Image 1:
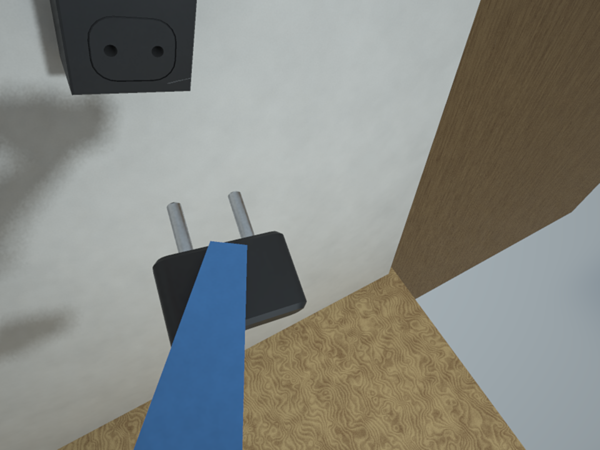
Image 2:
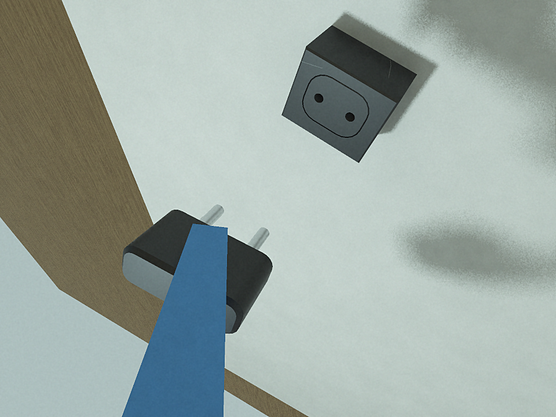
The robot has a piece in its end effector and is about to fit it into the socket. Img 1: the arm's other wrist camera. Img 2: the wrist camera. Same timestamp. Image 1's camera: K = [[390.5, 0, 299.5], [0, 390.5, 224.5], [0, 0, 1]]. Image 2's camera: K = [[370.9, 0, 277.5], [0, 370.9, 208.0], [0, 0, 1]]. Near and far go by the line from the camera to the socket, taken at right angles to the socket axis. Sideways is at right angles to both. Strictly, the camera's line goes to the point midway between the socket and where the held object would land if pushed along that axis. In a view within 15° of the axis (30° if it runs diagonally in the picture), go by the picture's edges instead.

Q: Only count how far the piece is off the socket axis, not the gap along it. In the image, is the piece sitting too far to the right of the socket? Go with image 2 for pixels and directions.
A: Yes
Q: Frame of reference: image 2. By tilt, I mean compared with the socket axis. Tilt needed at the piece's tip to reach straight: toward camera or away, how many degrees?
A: Toward, 17°
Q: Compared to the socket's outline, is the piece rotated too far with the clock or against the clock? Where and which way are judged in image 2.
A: against
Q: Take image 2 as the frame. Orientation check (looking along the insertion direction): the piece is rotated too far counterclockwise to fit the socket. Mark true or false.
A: True
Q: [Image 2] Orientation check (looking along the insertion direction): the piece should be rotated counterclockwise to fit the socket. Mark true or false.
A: False
